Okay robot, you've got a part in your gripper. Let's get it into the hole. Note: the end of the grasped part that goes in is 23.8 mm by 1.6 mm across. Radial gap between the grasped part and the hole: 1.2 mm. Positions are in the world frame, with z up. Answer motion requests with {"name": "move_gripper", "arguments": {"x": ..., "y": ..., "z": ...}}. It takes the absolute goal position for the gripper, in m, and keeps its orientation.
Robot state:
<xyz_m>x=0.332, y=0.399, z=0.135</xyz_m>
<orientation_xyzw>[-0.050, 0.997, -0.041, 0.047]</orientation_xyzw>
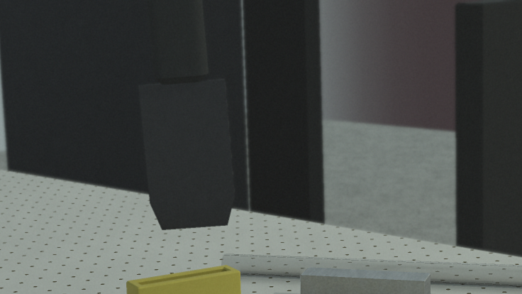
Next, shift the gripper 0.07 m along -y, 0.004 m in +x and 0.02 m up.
{"name": "move_gripper", "arguments": {"x": 0.336, "y": 0.329, "z": 0.155}}

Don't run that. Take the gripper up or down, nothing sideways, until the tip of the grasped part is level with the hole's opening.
{"name": "move_gripper", "arguments": {"x": 0.332, "y": 0.399, "z": 0.124}}
